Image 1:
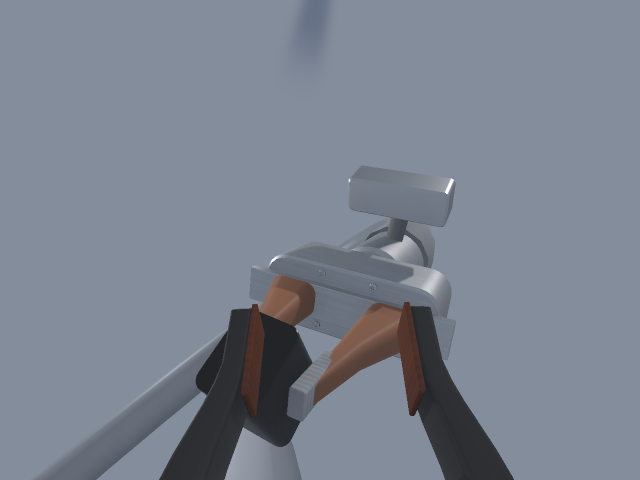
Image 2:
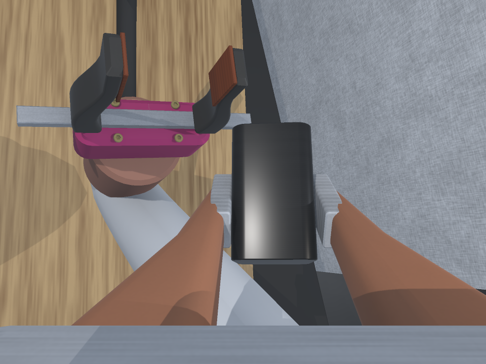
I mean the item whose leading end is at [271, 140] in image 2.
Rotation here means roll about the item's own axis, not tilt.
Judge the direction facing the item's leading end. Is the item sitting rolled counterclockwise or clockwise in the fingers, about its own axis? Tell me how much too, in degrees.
4.2° clockwise

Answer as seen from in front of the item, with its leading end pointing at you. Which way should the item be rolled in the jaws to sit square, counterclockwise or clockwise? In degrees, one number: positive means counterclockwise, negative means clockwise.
4.2

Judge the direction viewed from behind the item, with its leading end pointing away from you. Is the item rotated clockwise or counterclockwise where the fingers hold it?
Counterclockwise
